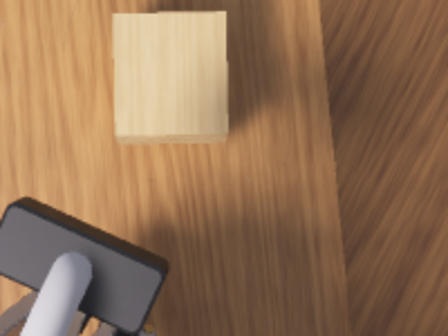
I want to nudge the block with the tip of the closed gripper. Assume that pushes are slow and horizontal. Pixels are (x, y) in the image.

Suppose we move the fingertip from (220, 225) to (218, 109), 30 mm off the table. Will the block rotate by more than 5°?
Yes.
